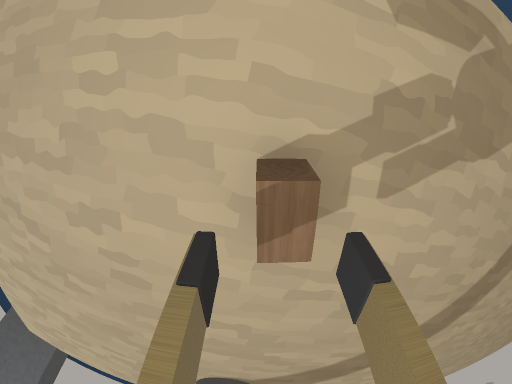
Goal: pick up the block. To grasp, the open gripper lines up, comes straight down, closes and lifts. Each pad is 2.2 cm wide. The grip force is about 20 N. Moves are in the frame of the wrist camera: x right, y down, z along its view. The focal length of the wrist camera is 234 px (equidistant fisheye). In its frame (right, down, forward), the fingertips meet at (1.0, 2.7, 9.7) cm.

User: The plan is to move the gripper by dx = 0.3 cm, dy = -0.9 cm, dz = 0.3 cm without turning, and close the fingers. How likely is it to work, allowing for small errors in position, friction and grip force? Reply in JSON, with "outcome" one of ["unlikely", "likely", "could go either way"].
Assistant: {"outcome": "unlikely"}

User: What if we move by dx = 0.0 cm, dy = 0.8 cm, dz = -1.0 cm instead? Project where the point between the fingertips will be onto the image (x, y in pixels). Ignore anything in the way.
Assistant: (282, 281)

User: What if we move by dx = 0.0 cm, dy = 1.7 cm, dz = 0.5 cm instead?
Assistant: (278, 287)

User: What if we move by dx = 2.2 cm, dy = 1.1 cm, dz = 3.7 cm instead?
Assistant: (309, 256)
